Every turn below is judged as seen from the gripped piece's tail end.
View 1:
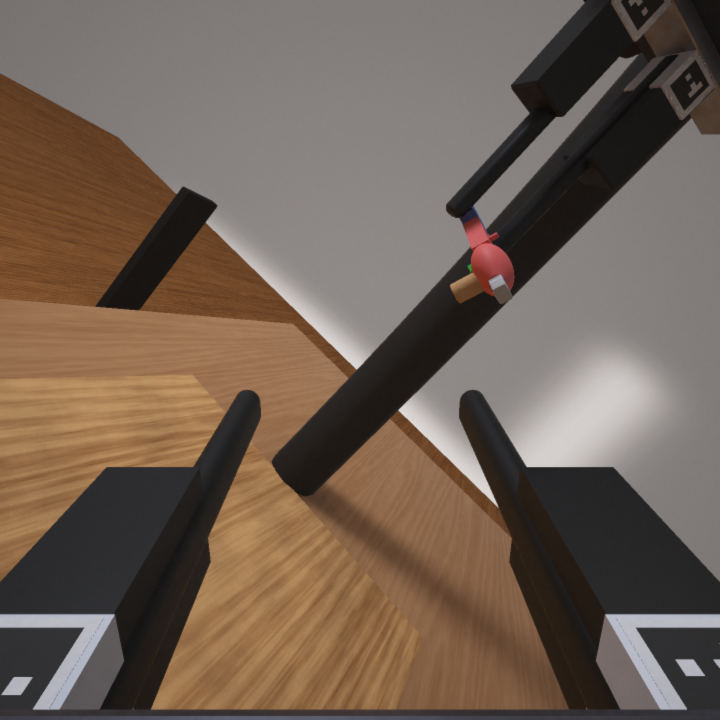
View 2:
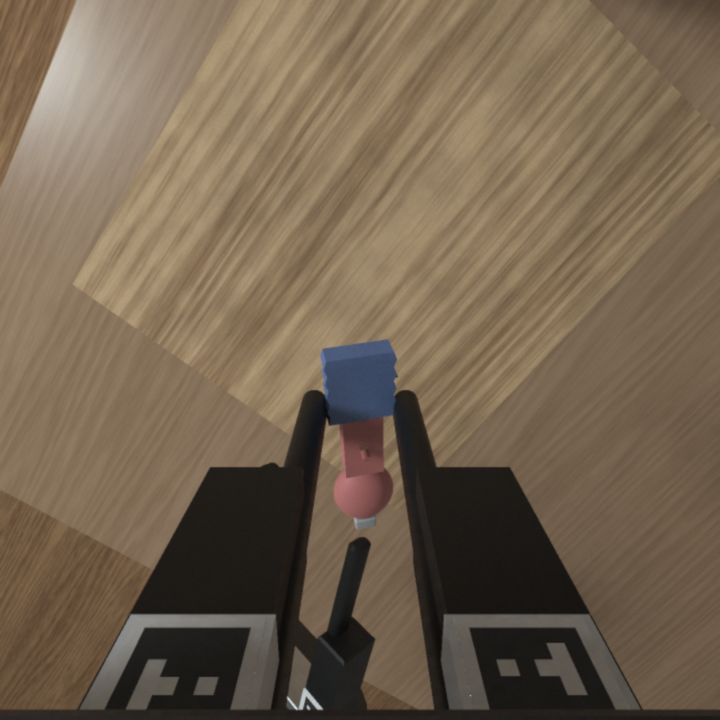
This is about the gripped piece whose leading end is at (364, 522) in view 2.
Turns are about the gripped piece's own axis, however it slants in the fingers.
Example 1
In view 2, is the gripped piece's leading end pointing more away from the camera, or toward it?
Away

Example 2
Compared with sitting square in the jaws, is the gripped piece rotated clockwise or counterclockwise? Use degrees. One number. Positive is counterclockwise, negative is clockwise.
12

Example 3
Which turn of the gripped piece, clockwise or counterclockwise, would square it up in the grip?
Clockwise
